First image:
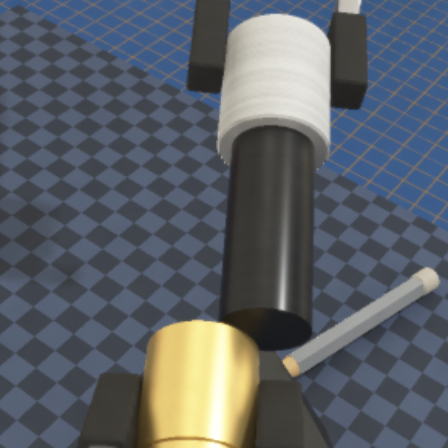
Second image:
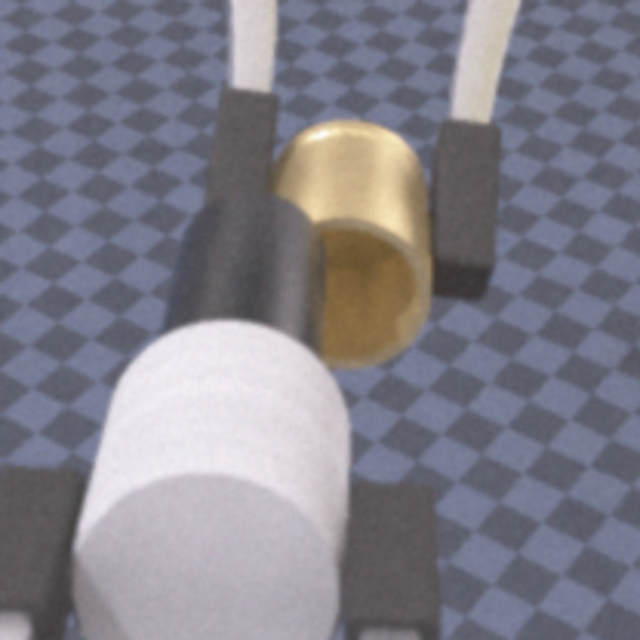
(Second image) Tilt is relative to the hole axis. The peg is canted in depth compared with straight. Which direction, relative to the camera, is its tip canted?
Away from the camera
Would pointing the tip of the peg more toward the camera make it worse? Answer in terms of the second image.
No
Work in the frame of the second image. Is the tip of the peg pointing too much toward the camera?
No
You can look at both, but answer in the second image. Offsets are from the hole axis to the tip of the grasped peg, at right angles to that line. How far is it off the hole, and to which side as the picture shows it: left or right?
10.5 mm to the left
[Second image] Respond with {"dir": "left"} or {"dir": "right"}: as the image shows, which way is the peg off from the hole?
{"dir": "left"}
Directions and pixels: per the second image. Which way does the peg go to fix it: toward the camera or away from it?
Away from the camera, 5.0 mm.
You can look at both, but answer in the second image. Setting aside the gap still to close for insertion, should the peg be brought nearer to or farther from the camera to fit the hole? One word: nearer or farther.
farther
